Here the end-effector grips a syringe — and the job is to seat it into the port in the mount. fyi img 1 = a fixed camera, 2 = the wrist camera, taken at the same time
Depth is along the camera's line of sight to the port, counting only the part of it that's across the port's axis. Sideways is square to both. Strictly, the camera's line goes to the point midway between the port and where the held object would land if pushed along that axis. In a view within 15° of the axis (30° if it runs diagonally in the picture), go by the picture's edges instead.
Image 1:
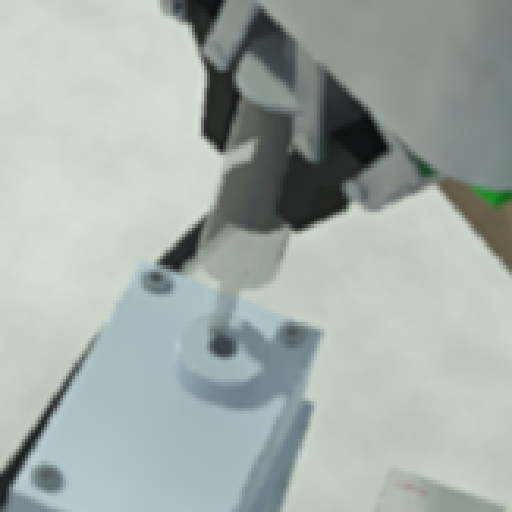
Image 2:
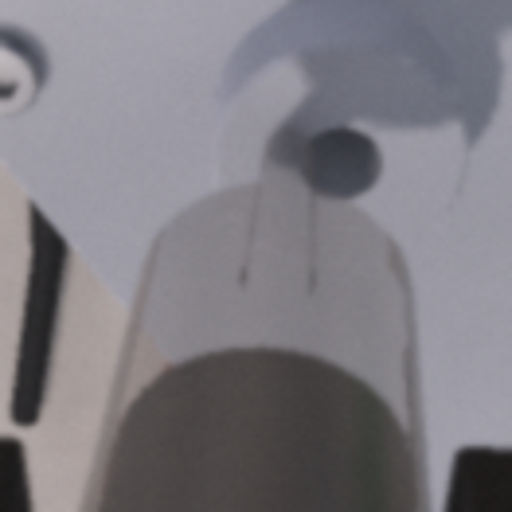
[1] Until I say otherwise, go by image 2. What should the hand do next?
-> Tilt the syringe's back end 2° to the right and 6° further from the camera, pivoting on its leading end. Shift the syringe 3.8 mm to the right and 1.5 mm further from the camera. Then slide it straight in.
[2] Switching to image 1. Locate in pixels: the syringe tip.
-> [216, 331]
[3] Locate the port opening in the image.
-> [223, 347]
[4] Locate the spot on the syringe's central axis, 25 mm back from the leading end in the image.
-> [242, 246]
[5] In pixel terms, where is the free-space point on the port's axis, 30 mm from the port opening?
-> [247, 255]
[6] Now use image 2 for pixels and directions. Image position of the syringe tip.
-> [288, 152]
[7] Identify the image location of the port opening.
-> [340, 164]
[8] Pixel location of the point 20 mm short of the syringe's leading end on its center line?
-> [276, 299]
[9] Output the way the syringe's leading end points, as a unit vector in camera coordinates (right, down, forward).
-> [0.03, -0.60, 0.80]
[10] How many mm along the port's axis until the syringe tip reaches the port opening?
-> 0.4 mm
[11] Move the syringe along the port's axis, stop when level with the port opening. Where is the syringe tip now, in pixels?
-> [288, 149]
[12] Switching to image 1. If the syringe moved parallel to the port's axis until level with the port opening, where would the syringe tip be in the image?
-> [216, 332]
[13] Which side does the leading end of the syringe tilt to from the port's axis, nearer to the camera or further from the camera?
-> nearer
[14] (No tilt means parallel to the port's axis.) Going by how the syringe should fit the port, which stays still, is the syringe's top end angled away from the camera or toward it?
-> The top end is angled 6 degrees away from the camera.
